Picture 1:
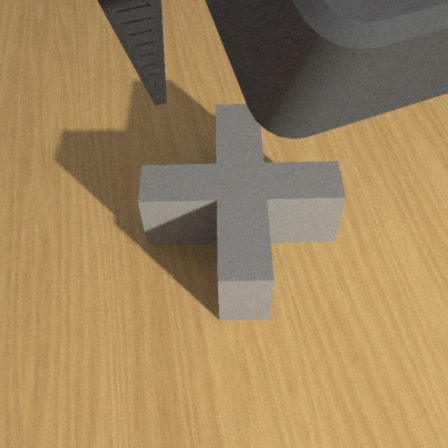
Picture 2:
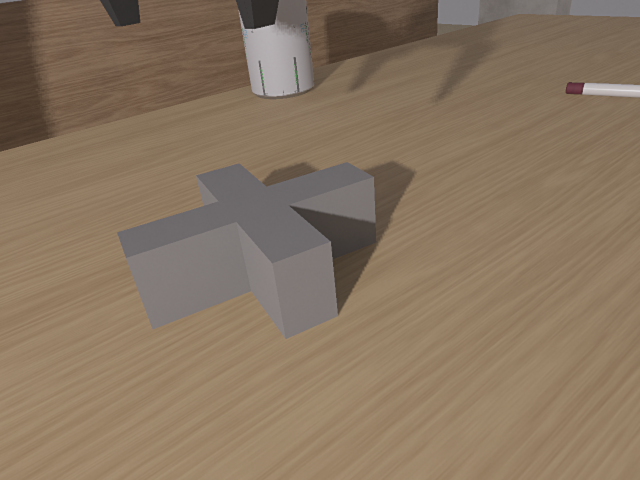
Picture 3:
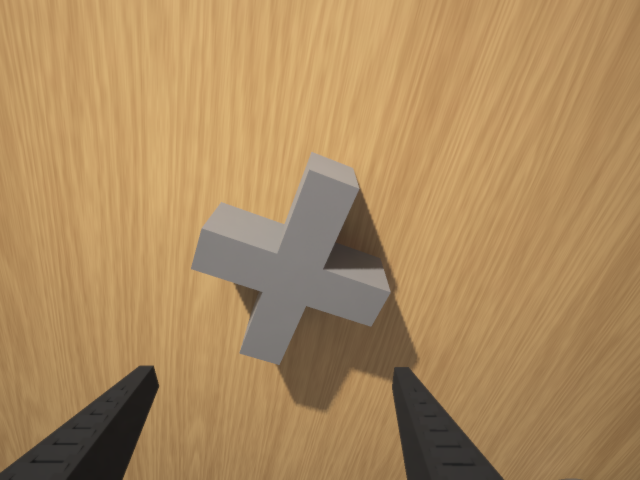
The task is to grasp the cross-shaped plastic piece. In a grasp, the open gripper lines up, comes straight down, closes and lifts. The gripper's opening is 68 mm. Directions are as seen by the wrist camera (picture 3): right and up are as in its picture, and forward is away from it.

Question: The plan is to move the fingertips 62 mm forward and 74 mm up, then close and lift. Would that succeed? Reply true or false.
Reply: true

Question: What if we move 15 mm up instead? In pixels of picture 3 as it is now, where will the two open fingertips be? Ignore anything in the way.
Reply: (156, 323) and (393, 324)

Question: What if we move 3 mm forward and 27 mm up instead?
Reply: (161, 279) and (390, 280)

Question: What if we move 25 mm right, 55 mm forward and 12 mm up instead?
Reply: (270, 301) and (424, 302)
